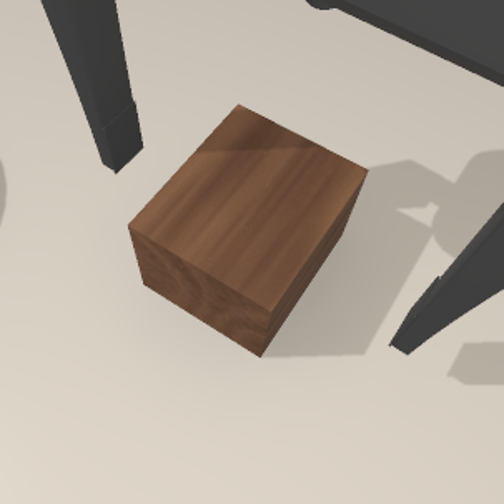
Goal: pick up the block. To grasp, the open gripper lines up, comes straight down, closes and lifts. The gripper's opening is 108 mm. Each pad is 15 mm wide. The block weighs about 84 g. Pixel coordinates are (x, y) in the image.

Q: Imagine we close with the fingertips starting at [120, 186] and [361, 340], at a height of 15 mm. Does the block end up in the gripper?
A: Yes.
